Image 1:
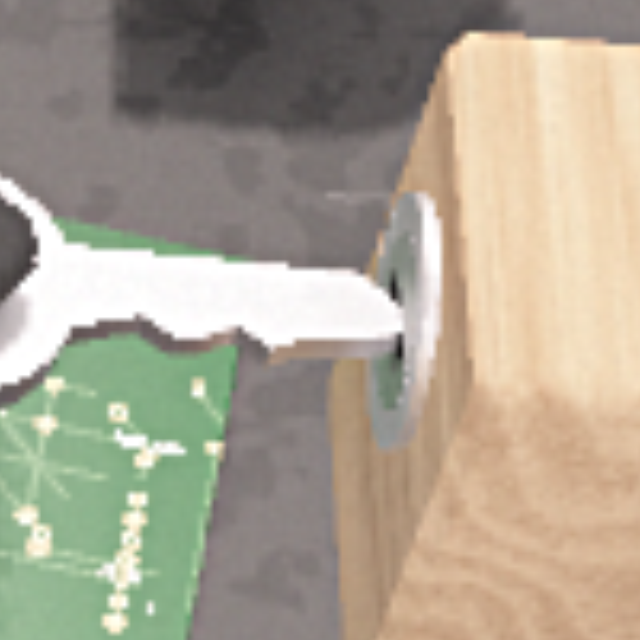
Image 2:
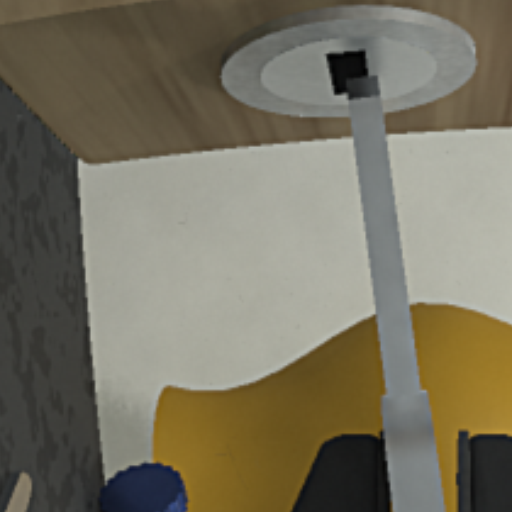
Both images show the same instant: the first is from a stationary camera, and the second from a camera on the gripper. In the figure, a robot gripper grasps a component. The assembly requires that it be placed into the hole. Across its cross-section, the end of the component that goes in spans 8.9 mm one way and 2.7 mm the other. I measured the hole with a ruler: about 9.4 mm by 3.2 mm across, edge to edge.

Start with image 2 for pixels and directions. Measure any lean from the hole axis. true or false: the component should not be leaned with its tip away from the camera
false
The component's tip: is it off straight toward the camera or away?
Toward, by 1.8°.
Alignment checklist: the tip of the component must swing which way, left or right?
right
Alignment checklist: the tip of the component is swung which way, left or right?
left
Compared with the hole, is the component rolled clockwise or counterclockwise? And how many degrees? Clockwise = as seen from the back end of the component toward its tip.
0.0 degrees
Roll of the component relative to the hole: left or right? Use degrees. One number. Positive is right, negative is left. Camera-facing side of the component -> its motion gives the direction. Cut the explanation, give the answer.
0.0
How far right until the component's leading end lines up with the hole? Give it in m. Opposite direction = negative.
-0.0011
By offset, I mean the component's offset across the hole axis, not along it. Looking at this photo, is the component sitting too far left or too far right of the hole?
It's sitting too far right.
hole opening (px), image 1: (396, 321)
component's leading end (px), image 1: (396, 329)
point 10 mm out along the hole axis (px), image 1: (274, 311)
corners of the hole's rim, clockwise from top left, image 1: (397, 264), (403, 354), (395, 377), (388, 288)
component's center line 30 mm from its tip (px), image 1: (36, 295)
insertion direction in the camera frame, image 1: [1.00, 0.08, -0.05]
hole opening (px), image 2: (348, 73)
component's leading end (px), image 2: (362, 82)
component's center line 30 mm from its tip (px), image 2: (408, 426)
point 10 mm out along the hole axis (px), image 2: (355, 183)
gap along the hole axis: 0.0003 m
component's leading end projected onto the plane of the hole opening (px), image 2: (362, 79)
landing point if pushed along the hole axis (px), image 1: (400, 330)
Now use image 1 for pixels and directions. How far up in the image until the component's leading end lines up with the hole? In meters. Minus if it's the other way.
0.0007
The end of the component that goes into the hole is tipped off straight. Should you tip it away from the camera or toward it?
toward
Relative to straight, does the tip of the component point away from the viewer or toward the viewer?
away
